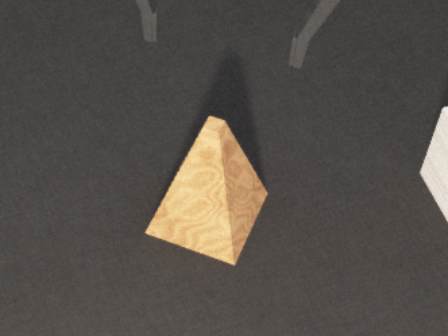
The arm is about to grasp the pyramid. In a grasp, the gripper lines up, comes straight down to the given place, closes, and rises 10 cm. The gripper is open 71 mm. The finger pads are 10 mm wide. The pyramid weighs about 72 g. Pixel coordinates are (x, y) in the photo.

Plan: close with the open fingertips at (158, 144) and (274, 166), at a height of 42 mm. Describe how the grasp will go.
It's held firmly, and lifts cleanly.
